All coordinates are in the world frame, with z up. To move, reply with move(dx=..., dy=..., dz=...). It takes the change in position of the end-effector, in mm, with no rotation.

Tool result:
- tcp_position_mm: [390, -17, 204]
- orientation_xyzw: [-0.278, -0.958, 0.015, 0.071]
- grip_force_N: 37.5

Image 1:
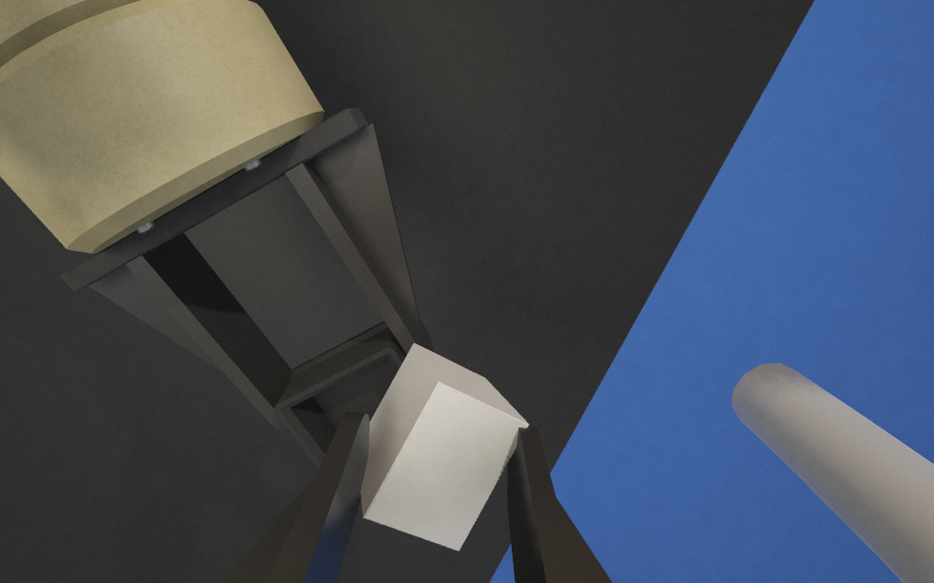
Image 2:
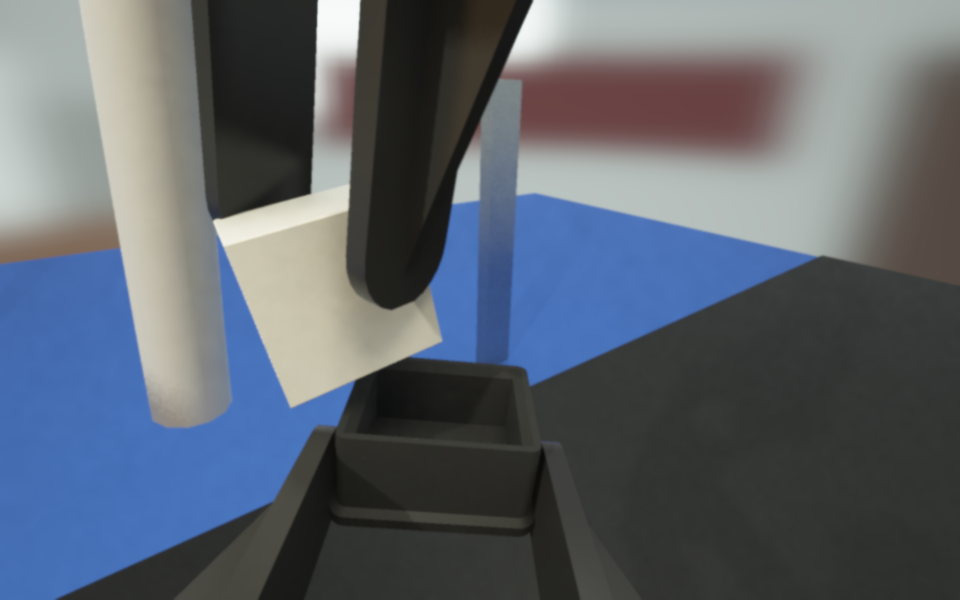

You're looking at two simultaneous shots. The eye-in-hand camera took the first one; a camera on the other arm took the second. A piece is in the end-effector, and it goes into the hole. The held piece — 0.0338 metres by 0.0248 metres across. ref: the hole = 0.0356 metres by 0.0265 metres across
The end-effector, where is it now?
[390, -17, 204]
